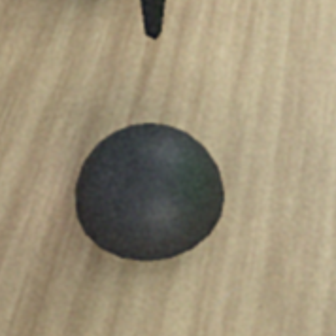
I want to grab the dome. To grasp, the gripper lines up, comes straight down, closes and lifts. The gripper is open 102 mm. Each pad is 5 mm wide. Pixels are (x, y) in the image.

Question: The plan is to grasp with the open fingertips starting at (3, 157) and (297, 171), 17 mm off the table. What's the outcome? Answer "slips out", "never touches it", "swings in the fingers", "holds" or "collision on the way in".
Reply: slips out
